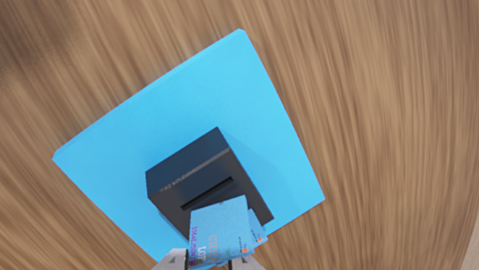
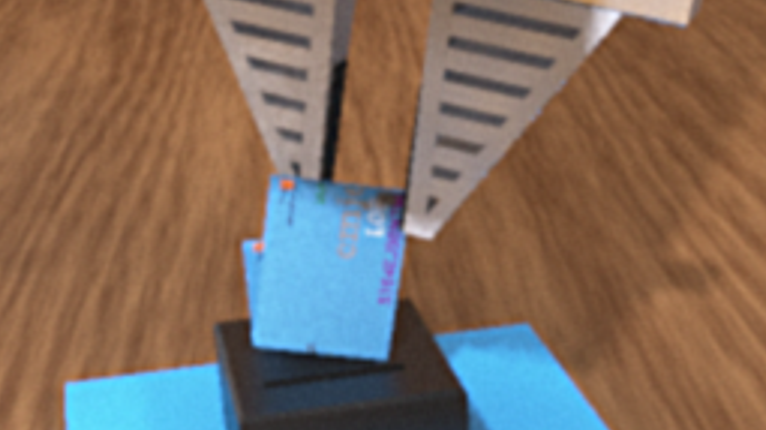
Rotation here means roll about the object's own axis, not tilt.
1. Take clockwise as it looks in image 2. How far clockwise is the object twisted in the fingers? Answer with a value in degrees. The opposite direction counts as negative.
-21
